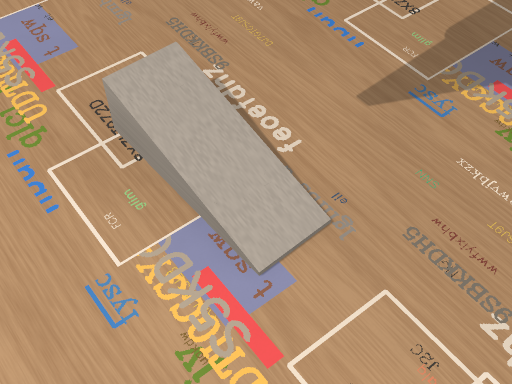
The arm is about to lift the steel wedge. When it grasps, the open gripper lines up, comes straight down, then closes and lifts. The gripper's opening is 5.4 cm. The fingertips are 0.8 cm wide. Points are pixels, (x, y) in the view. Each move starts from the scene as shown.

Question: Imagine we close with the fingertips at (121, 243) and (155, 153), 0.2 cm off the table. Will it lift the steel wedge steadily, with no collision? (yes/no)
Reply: no

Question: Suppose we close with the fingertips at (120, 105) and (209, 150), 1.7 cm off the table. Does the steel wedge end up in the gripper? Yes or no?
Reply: No

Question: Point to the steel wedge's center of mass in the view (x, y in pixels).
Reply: (194, 138)
